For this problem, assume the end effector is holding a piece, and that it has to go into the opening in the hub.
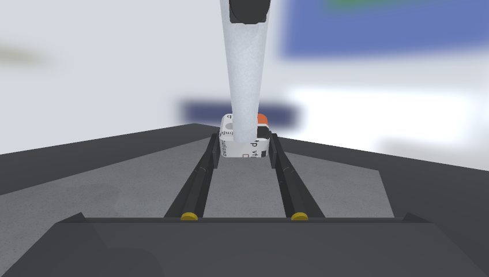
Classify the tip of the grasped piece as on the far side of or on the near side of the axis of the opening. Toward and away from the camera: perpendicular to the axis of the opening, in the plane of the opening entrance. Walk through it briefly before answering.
Leading end at (245, 139), opening at (235, 126)
Gap along the axis ≈ 3.7 mm
Pushed straight in, it lands at (245, 143)
Its miss has a component of 17.9 px to the near side
Scale that way ≈ 0.98 px/mm
Offset = 17.9 / 0.98 = 18.3 mm
Answer: Near side
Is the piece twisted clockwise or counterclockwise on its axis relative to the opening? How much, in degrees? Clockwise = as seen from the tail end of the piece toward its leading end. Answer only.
Counterclockwise, 8°
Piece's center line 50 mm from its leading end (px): (245, 42)
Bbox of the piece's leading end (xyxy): [233, 135, 256, 143]
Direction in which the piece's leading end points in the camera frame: [0.00, 0.78, 0.63]
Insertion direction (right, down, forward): [0.00, 0.78, 0.63]
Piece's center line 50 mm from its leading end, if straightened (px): (245, 42)
